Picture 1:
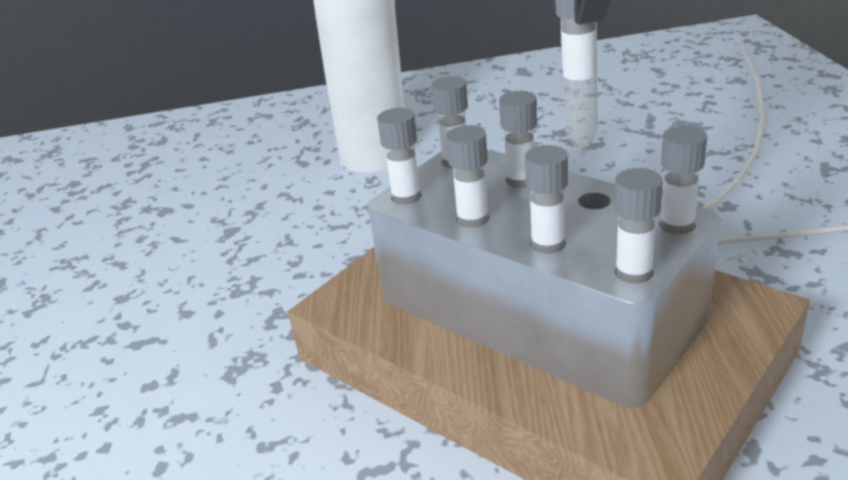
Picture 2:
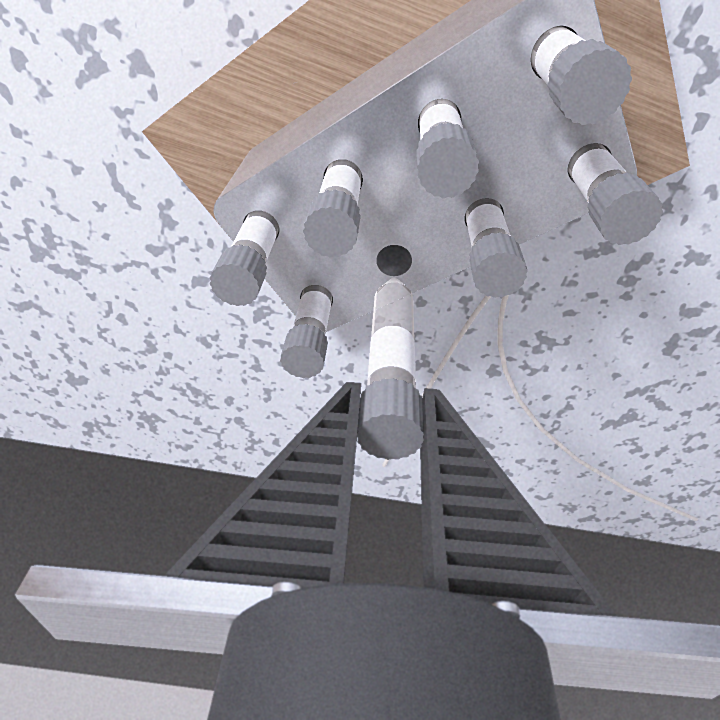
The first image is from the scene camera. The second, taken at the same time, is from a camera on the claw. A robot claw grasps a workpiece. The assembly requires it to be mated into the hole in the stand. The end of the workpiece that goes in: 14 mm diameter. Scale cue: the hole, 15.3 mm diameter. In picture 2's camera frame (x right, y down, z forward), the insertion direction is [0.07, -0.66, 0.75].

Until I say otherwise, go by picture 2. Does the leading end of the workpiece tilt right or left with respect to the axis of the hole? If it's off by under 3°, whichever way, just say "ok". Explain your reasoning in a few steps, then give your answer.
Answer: Leading end at (394, 281)
50 mm back along its center line: (391, 366)
If it were straight, that would be at (391, 370)
The difference has a component of 0.1 px left
At about 3.31 px/mm, that's 0.1 / 3.31 = 0.0 mm
Its tail end leans asin(0.0 / 50) = 0° that way
Final answer: ok
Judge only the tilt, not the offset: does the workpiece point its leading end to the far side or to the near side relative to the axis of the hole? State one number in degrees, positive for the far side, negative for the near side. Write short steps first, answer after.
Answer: If it were straight, the workpiece would be seen about 32° from end-on
It's seen about 30° from end-on
Its tail end leans 32 - 30 = 2° to the near side, so its leading end points to the far side
Final answer: 2
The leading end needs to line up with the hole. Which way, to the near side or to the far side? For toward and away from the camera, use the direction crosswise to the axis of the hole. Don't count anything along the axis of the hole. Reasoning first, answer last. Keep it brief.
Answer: Picture 2: leading end at (394, 281), hole at (394, 260)
Picture 1: leading end at (582, 154), hole at (594, 200)
Let g be the gap along the axis, d the offset away from picture 2's camera, and s the offset to the right in picture 2
s ≈ 0.2 mm
In picture 2 it looks 7.7 mm out along the axis: 0.5 g + 0.86 d = 7.7
In picture 1 it looks 20.8 mm out along the axis: 0.85 g + 0.27 d + 0.45 s = 20.8
Solving: g = 26.4 mm, d = -6.4 mm
Final answer: Far side
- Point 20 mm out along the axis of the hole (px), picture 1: (595, 163)
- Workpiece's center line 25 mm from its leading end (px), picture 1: (580, 103)
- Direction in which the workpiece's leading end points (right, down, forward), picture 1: [0.14, 0.81, 0.57]
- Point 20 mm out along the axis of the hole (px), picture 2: (393, 286)
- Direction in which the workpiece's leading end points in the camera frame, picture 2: [0.07, -0.63, 0.77]
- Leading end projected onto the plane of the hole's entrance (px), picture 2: (395, 247)
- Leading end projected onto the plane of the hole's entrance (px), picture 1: (581, 204)
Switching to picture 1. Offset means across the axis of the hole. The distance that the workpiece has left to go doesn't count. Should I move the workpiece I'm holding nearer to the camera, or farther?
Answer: I should move it farther.
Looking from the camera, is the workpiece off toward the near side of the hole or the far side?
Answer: Near side
